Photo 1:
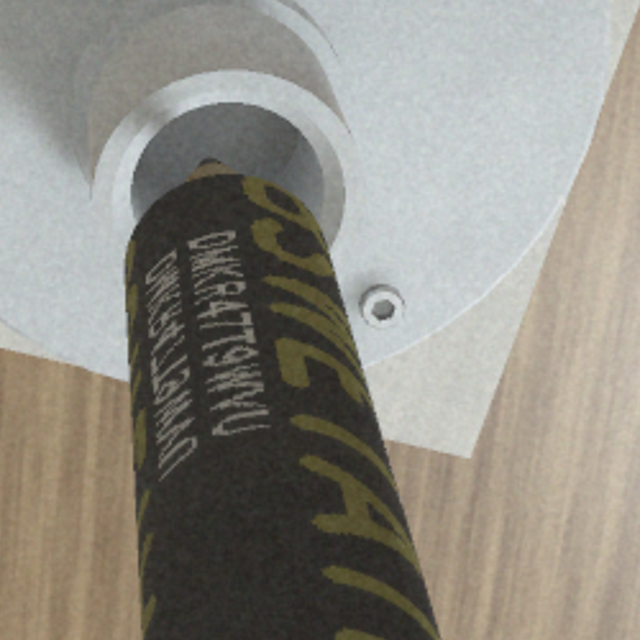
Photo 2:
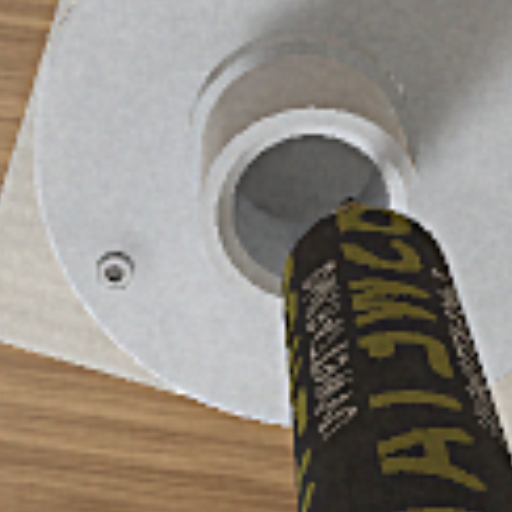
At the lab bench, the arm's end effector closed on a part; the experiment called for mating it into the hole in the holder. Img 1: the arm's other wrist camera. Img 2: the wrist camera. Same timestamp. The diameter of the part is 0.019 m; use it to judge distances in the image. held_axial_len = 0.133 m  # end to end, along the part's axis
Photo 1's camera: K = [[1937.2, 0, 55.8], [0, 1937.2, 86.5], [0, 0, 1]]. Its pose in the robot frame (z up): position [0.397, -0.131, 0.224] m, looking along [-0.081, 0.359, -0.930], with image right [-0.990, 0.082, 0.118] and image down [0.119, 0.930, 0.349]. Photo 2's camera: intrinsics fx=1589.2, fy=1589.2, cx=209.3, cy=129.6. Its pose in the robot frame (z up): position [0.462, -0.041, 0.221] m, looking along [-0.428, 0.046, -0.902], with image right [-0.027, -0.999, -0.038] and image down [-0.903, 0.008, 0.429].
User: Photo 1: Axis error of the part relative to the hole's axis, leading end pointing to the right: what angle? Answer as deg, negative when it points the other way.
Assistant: 1

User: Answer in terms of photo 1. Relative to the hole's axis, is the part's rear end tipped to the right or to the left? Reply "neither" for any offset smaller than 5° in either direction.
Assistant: neither

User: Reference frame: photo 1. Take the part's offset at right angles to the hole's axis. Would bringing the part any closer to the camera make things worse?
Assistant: Yes

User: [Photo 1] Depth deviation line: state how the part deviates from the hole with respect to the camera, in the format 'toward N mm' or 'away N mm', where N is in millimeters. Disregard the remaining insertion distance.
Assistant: toward 5.0 mm

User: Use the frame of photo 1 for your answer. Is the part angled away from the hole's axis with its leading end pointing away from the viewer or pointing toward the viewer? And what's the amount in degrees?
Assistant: 1° toward

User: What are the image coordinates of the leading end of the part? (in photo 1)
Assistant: [209, 165]

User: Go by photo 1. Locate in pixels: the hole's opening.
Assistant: [228, 200]

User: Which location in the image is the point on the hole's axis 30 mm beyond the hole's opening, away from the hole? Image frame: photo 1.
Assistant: [256, 323]

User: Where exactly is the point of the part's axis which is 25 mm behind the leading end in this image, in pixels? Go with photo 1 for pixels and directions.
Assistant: [226, 266]

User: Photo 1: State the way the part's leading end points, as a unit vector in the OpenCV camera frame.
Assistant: [0.01, -0.33, 0.94]

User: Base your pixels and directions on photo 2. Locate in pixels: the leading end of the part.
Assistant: [349, 205]

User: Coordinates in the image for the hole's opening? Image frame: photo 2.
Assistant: [312, 215]

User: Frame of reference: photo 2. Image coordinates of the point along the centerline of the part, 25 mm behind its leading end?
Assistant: [365, 283]

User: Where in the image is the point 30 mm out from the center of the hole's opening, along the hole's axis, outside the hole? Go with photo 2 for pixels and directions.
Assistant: [328, 315]

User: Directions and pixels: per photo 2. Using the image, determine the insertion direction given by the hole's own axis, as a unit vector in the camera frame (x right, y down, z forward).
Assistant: [0.00, -0.32, 0.95]

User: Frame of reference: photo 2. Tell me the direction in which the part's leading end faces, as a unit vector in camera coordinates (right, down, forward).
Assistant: [0.01, -0.31, 0.95]

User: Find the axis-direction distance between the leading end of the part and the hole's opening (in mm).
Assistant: 1.5

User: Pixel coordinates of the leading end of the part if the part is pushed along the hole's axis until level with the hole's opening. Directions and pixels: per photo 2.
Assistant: [348, 200]

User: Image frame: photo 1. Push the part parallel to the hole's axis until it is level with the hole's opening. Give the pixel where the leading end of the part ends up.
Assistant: [208, 160]

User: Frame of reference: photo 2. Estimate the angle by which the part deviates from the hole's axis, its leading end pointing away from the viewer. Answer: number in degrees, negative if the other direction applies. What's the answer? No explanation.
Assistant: 1
